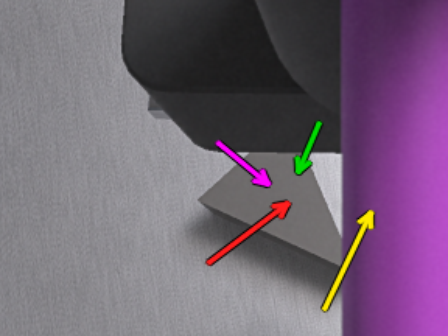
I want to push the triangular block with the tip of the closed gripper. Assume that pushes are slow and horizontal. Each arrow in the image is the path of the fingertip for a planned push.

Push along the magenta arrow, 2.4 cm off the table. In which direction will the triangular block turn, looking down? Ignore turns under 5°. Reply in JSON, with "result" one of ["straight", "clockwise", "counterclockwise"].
{"result": "straight"}
